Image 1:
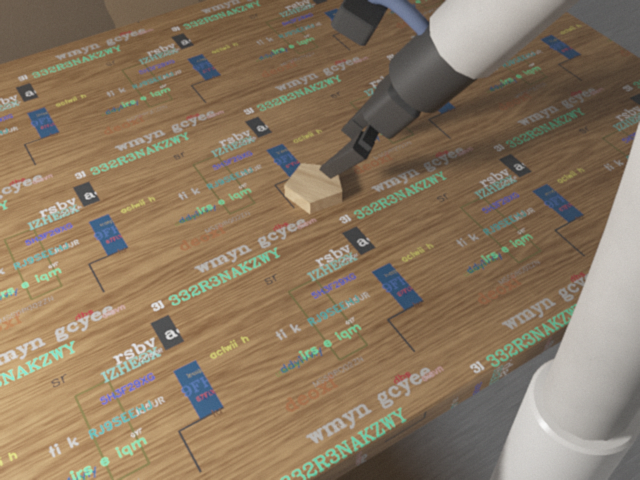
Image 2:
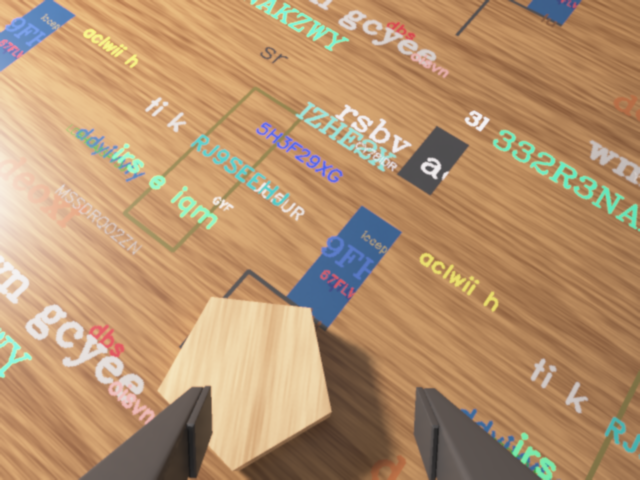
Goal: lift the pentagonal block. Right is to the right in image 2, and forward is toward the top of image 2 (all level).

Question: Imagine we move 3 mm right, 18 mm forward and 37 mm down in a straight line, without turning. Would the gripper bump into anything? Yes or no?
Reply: Yes
